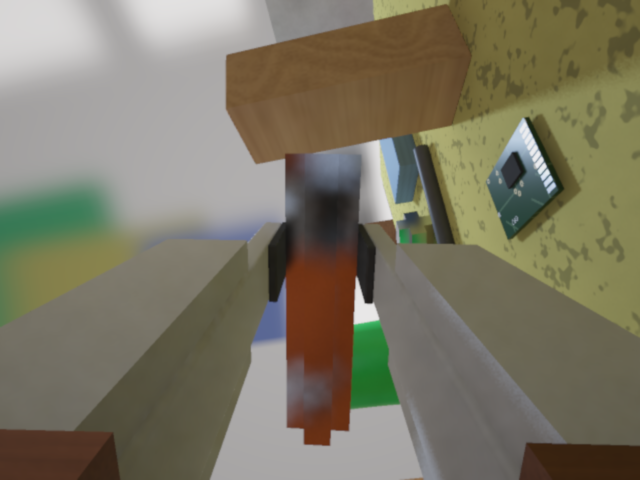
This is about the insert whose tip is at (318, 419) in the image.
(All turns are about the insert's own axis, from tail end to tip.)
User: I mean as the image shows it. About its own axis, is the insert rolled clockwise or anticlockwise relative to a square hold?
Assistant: clockwise

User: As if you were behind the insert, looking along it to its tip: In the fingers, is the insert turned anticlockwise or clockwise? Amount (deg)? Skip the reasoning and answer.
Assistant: 2.1 degrees clockwise
